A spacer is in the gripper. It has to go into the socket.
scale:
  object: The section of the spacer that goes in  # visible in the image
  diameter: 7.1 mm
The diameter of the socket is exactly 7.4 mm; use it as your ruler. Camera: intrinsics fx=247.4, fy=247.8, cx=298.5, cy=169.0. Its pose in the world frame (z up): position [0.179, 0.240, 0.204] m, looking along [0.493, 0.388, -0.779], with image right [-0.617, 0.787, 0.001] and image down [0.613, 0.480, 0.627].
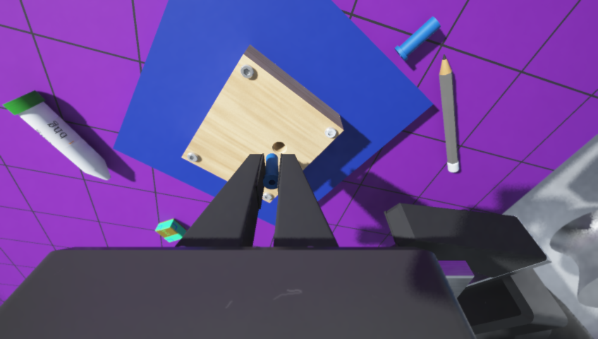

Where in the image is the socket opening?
(279, 147)
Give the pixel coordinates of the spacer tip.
(271, 158)
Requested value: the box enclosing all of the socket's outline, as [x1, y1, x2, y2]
[273, 142, 285, 152]
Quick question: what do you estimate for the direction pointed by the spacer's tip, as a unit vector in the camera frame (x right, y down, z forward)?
[-0.09, -0.59, 0.80]
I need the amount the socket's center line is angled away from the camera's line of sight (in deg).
34 deg
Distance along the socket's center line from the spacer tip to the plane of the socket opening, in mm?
9.6 mm
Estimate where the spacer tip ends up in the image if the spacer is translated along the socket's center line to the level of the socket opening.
(273, 149)
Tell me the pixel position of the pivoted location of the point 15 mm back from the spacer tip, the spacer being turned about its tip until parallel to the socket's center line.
(269, 174)
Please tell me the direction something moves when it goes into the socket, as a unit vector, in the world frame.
[0.00, 0.00, -1.00]
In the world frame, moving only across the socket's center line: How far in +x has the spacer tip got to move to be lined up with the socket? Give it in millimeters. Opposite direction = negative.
-3.2
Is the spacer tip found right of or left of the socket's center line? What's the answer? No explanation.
left
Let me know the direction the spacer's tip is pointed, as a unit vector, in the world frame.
[0.08, -0.04, -1.00]
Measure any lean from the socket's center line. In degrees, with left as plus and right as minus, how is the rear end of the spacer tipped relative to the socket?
-5°
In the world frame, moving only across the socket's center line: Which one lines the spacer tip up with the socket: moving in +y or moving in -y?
+y
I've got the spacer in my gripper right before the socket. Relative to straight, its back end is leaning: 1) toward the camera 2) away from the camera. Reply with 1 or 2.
1
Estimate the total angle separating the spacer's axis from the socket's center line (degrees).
5 deg
